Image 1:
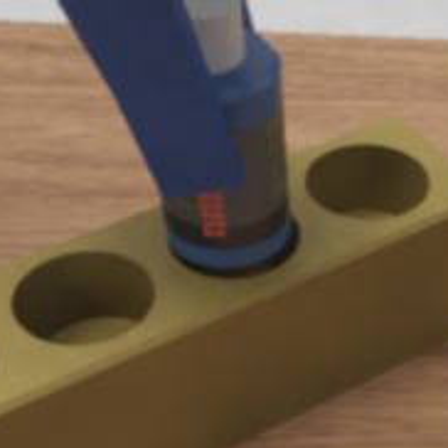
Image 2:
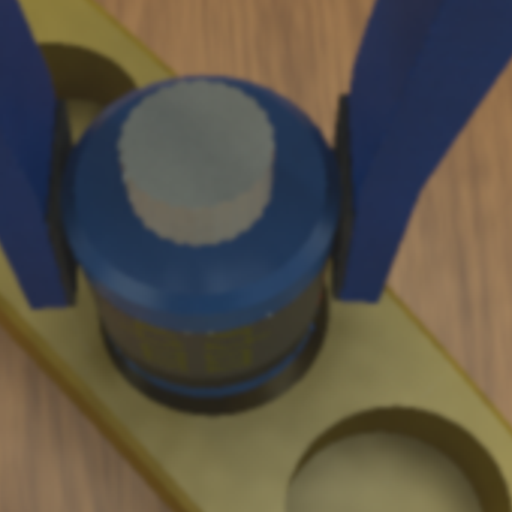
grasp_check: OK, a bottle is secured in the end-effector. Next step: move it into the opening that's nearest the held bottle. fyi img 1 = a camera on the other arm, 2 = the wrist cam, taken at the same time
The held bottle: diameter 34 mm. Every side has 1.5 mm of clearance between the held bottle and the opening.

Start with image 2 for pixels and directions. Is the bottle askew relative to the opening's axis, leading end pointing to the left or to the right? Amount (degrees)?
0°
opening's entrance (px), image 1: (234,235)
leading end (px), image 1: (229,233)
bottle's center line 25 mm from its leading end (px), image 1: (219,149)
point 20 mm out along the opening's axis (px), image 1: (226,169)
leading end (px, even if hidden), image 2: (209,300)
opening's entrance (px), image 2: (213,308)
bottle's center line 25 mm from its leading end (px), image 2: (205,248)
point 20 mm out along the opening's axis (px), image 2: (211,269)
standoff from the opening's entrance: 1.1 mm
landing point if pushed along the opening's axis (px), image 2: (210,302)
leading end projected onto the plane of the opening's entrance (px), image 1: (229,236)
